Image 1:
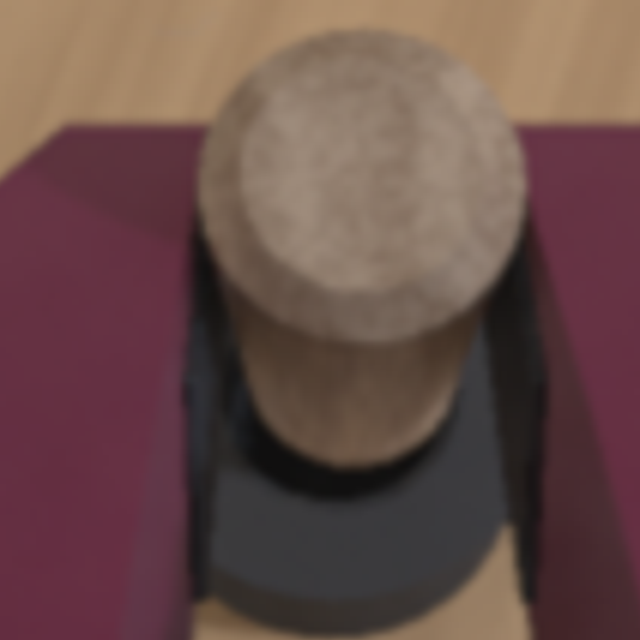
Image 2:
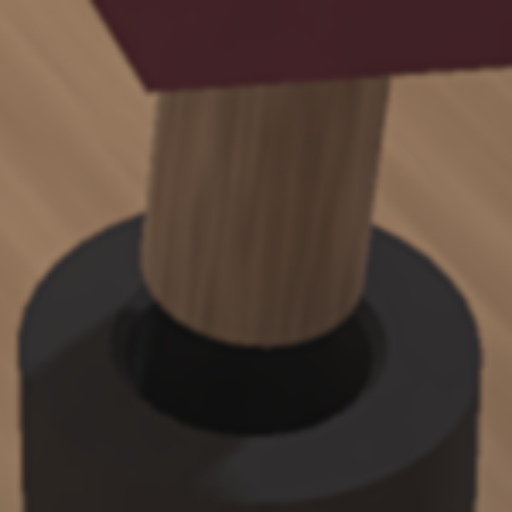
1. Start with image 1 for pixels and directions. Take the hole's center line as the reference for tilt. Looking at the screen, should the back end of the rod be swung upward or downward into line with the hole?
upward
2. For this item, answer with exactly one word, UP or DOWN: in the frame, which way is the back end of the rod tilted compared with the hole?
DOWN
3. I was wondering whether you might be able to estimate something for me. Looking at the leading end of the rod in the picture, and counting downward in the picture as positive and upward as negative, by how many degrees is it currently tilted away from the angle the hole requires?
-6°
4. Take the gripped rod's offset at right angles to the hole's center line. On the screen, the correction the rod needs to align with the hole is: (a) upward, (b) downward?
(b) downward
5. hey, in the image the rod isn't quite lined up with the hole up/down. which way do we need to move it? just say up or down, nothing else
down
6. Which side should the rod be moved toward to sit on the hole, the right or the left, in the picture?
left
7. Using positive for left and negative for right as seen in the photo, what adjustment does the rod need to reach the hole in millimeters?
+1.3 mm
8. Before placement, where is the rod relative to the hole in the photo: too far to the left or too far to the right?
It's too far to the right.
